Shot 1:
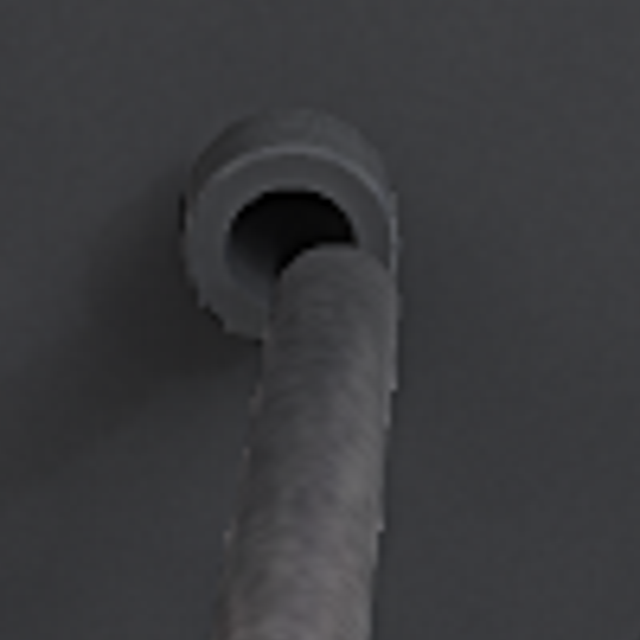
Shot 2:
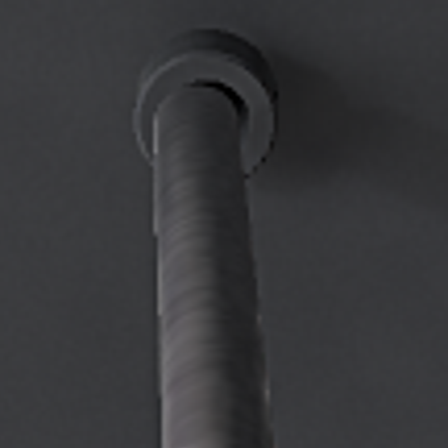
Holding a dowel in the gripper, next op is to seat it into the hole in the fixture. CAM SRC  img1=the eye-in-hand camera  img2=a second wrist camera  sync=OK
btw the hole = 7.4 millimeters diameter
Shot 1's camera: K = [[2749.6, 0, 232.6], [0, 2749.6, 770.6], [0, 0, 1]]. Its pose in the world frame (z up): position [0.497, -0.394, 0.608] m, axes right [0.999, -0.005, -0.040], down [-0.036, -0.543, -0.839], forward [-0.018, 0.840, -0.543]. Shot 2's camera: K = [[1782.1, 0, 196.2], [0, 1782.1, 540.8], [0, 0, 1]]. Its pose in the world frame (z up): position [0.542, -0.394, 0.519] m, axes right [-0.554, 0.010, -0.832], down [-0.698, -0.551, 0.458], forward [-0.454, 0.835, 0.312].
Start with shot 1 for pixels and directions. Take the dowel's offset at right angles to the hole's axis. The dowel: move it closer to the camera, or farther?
Closer
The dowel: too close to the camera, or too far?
Too far
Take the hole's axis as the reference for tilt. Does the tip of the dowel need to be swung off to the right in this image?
No.
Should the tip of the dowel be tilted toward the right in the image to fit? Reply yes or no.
no
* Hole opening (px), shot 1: (291, 251)
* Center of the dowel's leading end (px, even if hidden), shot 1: (337, 299)
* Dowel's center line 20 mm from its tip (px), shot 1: (314, 461)
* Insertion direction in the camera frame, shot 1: [0.00, -0.54, 0.84]
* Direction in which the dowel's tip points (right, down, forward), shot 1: [0.09, -0.53, 0.84]
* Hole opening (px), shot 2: (206, 123)
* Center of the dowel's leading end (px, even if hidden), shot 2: (195, 120)
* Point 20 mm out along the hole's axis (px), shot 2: (204, 219)
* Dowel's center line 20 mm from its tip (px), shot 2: (204, 241)
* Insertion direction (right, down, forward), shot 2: [0.01, -0.55, 0.83]
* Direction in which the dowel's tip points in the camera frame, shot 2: [-0.03, -0.62, 0.79]
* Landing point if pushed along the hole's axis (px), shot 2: (196, 97)
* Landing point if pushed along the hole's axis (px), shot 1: (333, 259)
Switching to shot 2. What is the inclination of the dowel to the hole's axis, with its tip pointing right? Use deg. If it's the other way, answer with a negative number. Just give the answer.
-2
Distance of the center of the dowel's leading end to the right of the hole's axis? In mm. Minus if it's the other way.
-0.9
